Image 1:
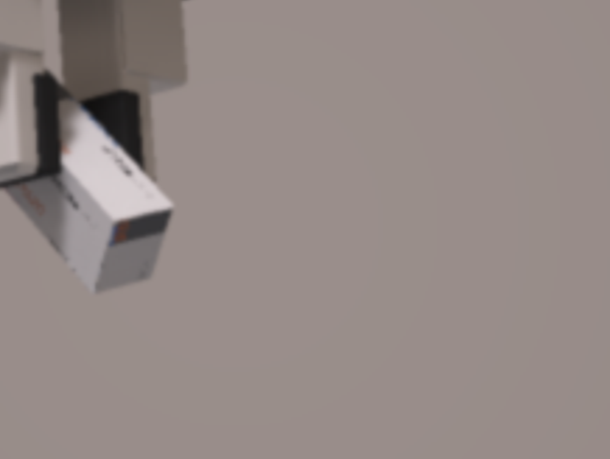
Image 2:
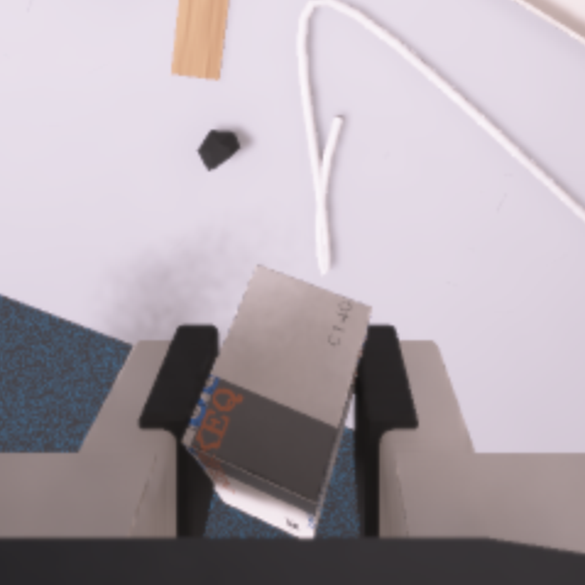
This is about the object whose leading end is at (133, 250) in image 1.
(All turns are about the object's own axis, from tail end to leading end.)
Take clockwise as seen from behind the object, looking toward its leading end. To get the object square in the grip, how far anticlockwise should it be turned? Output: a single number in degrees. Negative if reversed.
20
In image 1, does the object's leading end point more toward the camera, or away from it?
Toward
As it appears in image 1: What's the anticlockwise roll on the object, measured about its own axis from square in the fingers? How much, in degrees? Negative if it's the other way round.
20
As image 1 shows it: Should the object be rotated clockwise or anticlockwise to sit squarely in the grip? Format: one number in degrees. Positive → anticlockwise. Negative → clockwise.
-20
